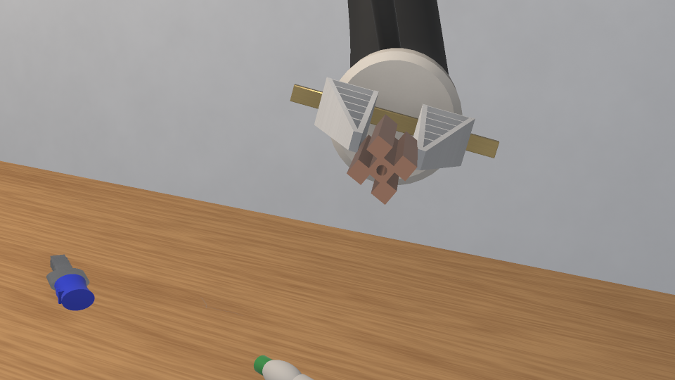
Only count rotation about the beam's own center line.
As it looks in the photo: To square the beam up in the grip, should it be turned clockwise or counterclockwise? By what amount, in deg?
counterclockwise, 24°
